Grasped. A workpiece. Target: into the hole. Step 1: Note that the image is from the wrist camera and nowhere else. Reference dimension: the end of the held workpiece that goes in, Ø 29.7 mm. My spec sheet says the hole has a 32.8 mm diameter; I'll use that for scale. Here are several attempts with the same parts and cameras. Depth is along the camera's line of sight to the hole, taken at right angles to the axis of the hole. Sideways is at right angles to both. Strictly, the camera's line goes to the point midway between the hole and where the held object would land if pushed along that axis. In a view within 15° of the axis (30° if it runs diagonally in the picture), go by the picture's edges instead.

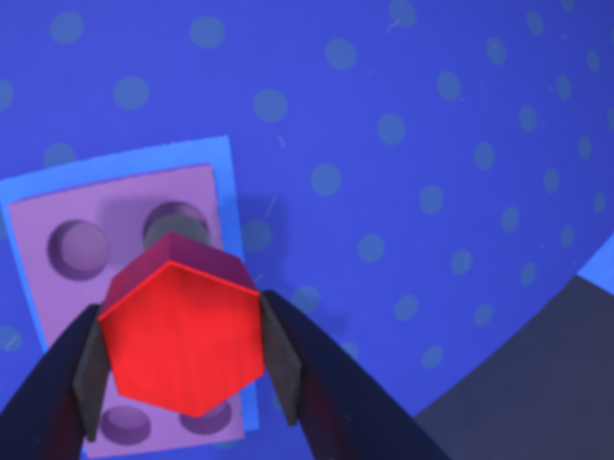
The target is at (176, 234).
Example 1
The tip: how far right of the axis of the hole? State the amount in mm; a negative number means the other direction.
0.0
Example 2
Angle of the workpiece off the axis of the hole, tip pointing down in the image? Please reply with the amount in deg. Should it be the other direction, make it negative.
0
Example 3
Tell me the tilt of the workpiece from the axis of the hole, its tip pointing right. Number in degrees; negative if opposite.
0

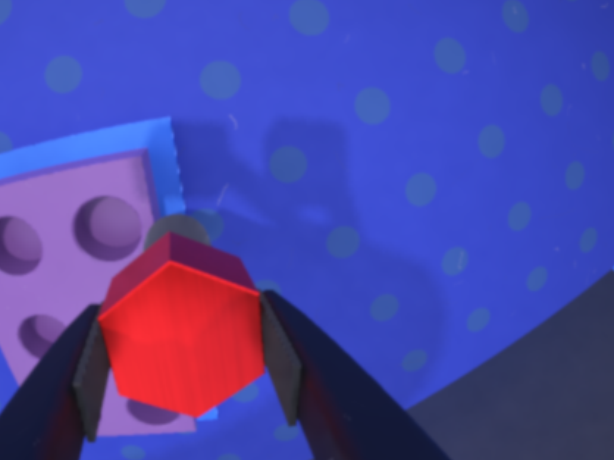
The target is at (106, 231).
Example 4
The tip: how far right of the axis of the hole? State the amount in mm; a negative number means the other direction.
+32.7
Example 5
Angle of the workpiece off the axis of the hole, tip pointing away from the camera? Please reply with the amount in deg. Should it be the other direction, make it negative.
+10
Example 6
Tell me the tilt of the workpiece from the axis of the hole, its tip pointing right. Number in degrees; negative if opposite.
-2

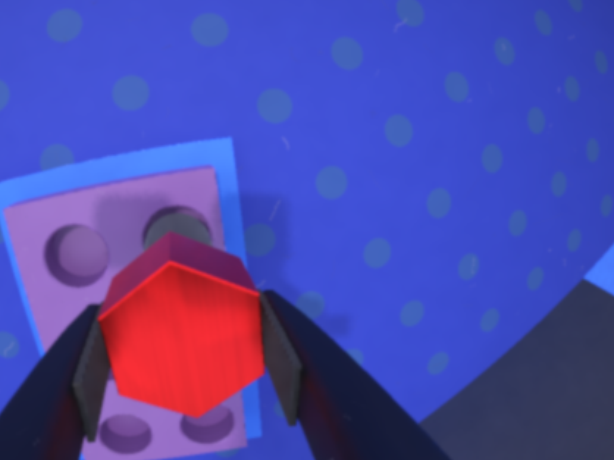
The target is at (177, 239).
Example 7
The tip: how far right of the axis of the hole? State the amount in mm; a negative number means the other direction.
0.0
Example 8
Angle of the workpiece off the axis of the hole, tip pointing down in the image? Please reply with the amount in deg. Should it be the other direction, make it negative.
0
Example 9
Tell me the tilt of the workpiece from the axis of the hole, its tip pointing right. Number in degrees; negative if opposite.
0

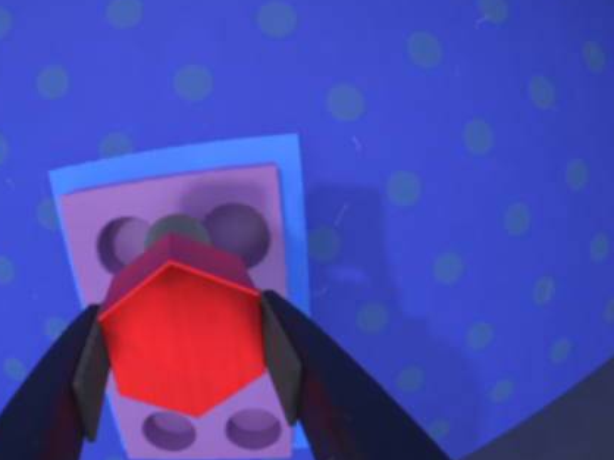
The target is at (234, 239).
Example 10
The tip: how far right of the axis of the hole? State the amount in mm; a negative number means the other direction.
-23.2
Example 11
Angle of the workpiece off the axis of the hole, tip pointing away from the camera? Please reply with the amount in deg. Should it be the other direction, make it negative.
+6
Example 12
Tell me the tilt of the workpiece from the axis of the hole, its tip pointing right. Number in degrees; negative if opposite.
-10

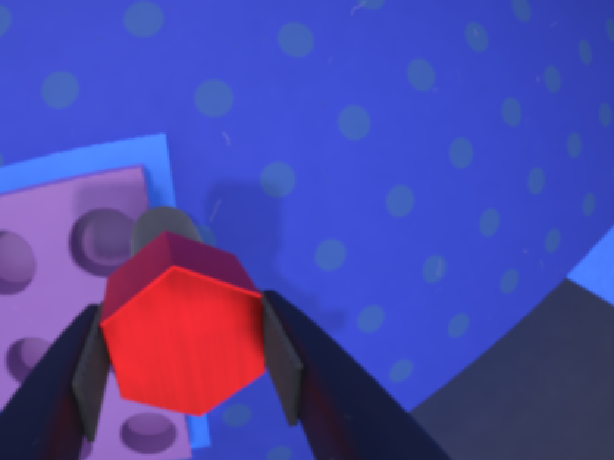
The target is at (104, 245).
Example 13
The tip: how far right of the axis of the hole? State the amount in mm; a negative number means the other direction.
+26.1
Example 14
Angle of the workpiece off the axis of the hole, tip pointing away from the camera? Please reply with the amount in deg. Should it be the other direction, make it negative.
-1
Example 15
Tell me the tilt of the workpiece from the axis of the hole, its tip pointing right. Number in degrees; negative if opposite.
-3

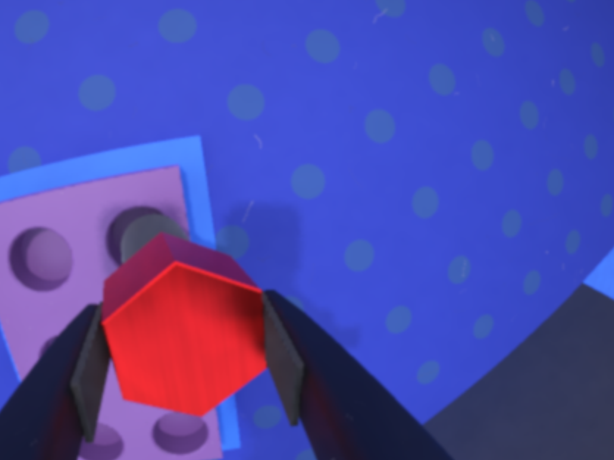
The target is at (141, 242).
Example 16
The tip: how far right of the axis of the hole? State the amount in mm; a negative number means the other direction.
+5.9
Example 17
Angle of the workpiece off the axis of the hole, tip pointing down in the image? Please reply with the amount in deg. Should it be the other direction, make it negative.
-1
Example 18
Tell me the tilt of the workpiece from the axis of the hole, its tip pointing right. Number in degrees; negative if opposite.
-8

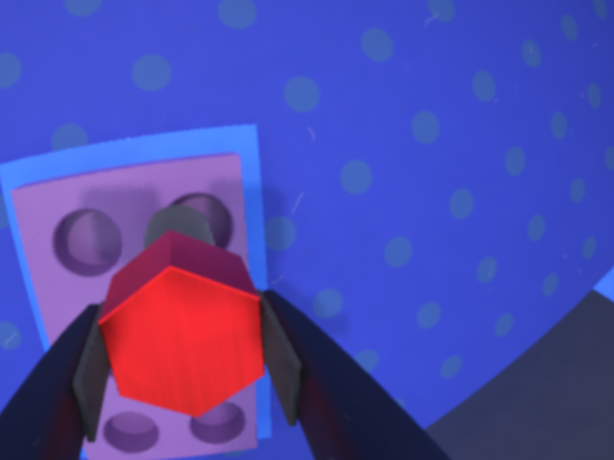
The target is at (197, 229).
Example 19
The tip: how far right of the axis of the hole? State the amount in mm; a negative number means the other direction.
-8.9
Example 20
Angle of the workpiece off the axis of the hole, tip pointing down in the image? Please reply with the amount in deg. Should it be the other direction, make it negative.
-2
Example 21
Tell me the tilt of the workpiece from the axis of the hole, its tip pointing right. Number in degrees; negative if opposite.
0

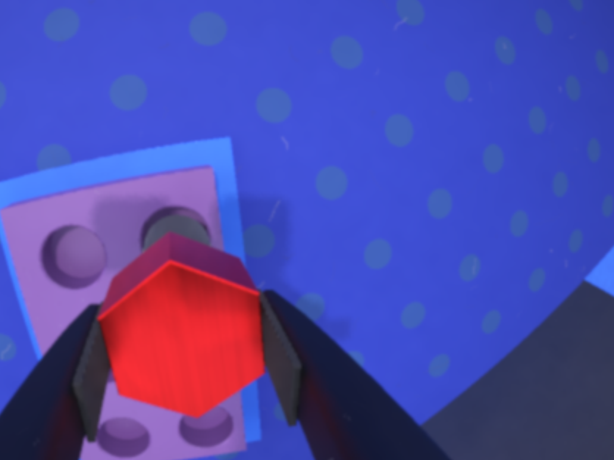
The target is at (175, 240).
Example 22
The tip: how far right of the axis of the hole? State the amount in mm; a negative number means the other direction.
+0.6
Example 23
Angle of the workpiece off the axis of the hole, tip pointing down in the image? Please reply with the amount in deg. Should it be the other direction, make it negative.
0
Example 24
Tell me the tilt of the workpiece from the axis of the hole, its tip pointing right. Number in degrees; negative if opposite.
0
